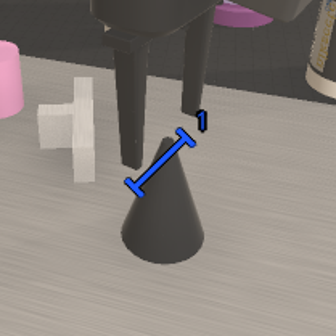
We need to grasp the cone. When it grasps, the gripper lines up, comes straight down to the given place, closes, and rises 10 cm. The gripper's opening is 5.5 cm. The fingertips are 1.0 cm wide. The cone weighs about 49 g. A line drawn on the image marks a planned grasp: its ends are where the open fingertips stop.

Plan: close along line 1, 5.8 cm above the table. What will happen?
It's held firmly, and lifts cleanly.
